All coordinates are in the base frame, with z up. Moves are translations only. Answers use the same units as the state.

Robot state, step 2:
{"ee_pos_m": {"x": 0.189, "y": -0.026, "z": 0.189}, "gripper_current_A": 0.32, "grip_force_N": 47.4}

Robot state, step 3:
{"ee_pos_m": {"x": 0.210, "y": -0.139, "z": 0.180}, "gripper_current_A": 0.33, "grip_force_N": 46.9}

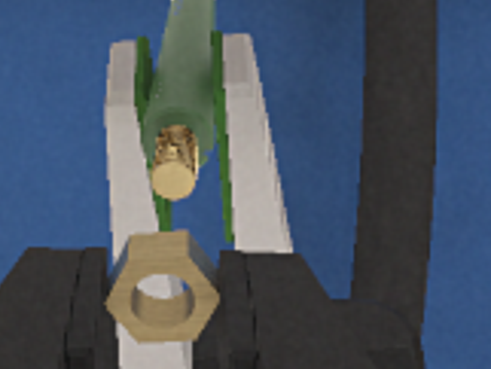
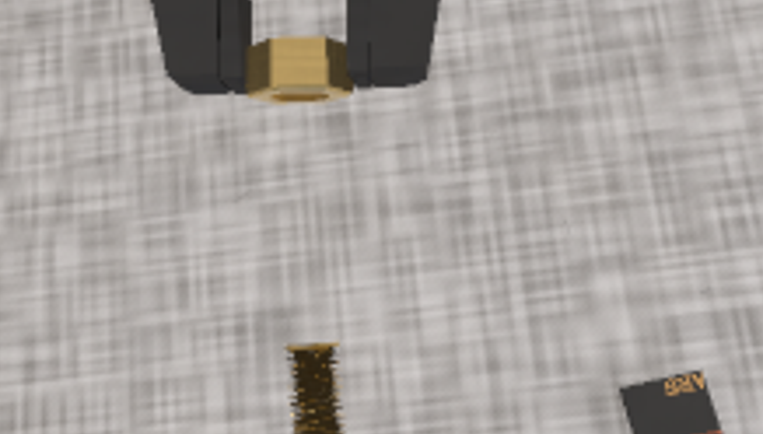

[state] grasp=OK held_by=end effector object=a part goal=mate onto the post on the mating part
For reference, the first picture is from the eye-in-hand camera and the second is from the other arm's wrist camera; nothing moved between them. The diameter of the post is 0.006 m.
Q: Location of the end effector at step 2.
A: {"x": 0.189, "y": -0.026, "z": 0.189}
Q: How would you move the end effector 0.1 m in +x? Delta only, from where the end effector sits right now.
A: {"x": 0.100, "y": 0.000, "z": 0.000}
